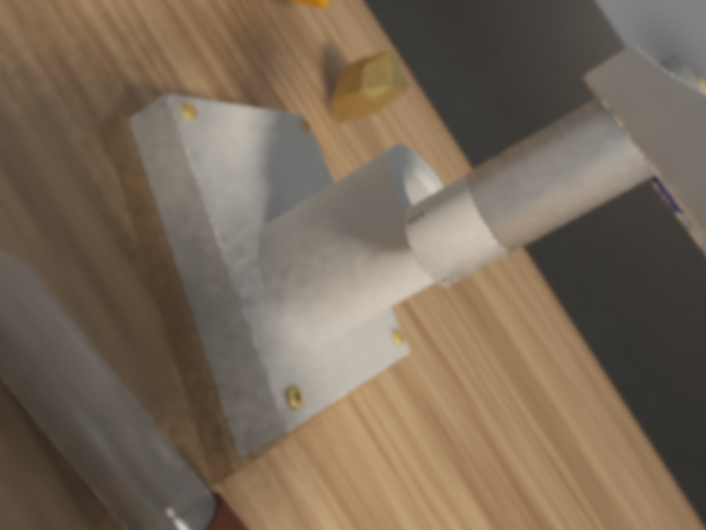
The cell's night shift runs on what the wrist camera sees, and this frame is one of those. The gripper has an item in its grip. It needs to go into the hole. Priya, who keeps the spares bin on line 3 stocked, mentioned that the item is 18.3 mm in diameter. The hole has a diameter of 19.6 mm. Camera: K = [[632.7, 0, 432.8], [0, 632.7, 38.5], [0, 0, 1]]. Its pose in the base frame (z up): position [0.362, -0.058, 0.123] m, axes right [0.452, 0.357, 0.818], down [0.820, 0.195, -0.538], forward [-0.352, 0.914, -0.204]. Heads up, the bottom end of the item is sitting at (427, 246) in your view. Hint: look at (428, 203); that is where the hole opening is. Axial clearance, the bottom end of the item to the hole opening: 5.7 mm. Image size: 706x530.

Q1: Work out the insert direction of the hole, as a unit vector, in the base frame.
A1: [0.00, 0.00, -1.00]
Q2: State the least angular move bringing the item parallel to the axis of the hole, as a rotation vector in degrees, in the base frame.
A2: [0, -1, 0]
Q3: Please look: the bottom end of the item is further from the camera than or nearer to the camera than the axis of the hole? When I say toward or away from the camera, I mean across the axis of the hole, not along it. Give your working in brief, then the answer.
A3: Tip at (427, 246), hole at (428, 203)
Gap along the axis ≈ 5.7 mm
Pushed straight in, it lands at (406, 258)
Its miss has a component of 45.5 px nearer to the camera
Scale that way ≈ 1.54 px/mm
Offset = 45.5 / 1.54 = 29.5 mm
Answer: nearer
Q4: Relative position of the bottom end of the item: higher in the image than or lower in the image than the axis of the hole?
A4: lower
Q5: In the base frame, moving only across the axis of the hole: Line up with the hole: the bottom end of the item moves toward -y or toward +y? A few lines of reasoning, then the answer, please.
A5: Move toward the bottom of the picture ≈ -8.5 mm, along [0.99, 0.12, 0.00]
Move further from the camera ≈ 29.5 mm, along [-0.12, 0.99, 0.00]
y: -8.5 × 0.12 + 29.5 × 0.99 = 28.2 mm
Answer: +y
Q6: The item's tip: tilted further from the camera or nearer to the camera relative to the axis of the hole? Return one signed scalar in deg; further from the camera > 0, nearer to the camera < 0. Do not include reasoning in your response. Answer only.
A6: 0
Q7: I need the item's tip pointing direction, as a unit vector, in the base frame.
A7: [-0.01, 0.00, -1.00]
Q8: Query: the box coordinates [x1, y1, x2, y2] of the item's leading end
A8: [403, 207, 451, 287]
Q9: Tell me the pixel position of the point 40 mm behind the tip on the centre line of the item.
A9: (589, 155)
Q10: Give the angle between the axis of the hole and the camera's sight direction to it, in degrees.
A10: 70°
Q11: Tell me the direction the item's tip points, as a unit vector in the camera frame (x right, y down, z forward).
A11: [-0.82, 0.53, 0.21]
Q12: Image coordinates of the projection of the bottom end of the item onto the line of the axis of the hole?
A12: (446, 192)
